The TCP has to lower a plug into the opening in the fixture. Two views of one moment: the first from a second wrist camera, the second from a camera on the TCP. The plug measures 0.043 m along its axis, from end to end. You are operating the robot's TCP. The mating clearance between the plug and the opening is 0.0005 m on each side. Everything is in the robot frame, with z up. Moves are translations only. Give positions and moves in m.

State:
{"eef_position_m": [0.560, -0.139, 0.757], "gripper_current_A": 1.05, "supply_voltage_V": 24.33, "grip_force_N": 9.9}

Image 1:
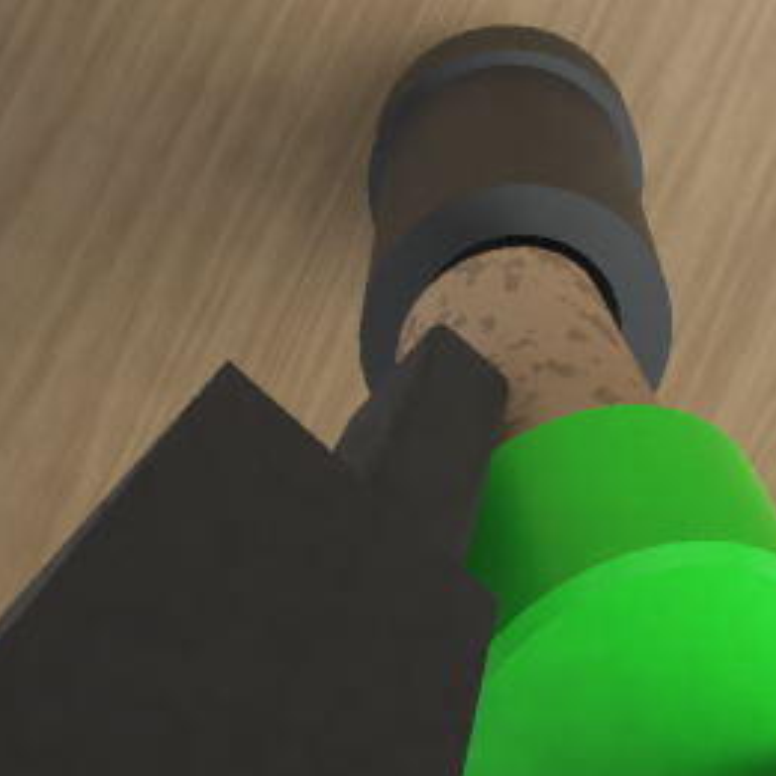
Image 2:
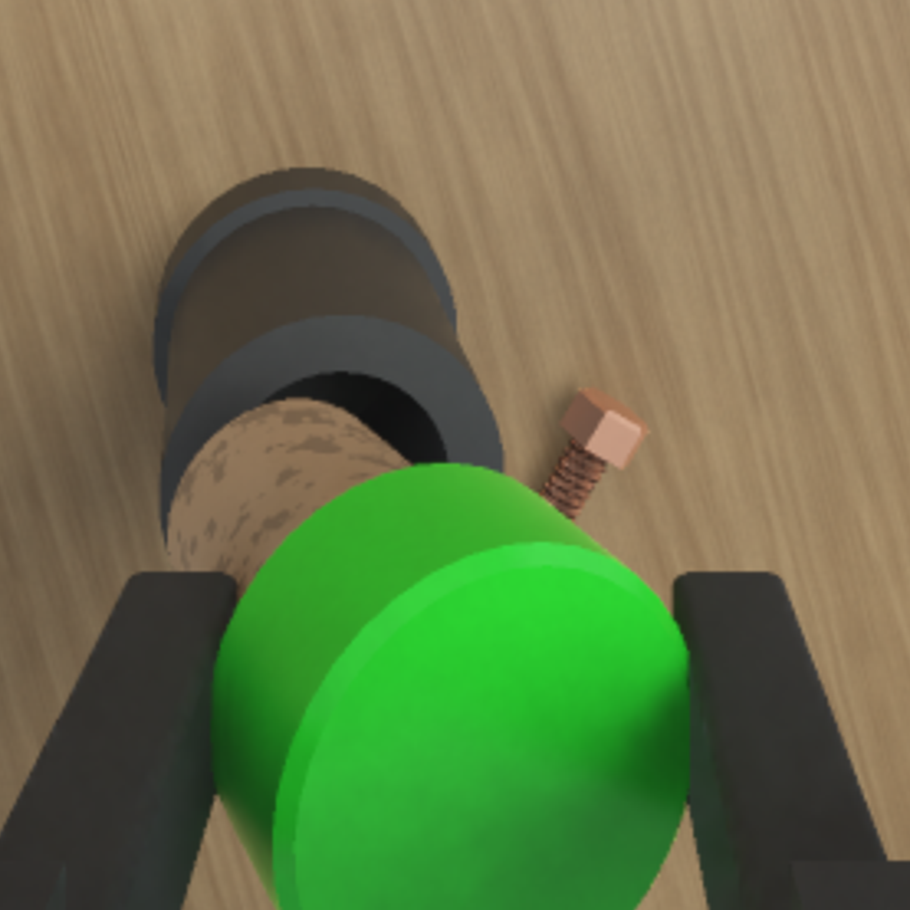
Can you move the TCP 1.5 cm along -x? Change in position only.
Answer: [-0.015, 0.000, 0.000]
